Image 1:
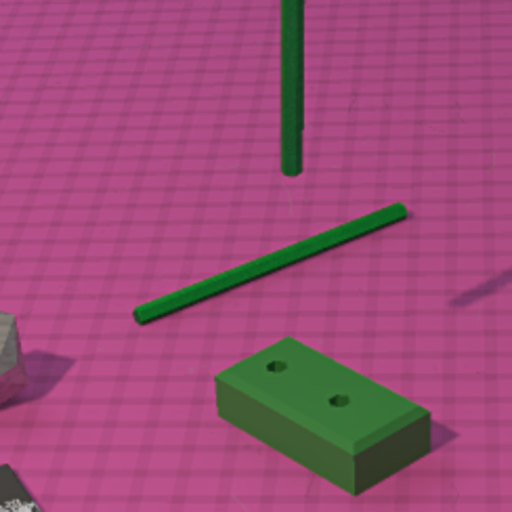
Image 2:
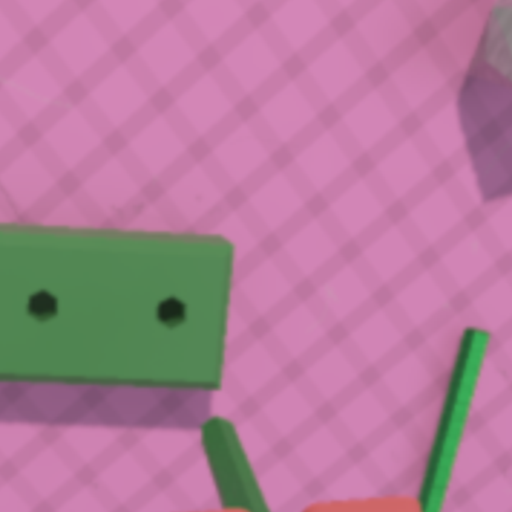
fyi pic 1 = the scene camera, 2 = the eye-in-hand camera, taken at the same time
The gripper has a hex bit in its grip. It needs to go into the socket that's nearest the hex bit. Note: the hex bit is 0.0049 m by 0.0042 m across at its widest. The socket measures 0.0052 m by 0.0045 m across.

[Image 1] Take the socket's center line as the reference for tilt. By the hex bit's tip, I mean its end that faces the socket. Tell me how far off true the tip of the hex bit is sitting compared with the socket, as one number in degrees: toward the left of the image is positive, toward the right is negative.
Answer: 3°
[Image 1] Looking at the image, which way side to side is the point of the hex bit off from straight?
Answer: Left
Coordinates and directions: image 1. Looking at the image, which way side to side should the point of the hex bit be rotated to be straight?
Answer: Right
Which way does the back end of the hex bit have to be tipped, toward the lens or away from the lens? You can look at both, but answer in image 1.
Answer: Away from the lens
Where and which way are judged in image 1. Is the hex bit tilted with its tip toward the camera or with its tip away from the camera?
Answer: It's tilted 5° with its tip away from the camera.
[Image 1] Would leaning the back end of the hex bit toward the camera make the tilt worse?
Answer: Yes
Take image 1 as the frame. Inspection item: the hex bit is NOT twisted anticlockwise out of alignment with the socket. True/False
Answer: False
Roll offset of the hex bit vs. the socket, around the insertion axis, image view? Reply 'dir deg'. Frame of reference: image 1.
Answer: ccw 8
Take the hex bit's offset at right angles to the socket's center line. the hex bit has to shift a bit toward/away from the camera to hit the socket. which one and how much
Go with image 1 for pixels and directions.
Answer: toward, 4.4 mm
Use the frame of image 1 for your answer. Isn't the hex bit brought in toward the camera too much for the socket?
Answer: No
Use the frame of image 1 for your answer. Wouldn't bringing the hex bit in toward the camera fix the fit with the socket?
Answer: Yes
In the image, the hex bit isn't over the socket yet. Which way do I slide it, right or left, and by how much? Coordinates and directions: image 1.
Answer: Left, 5.4 mm
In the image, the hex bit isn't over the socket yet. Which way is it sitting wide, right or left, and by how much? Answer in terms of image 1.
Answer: Right, 5.4 mm
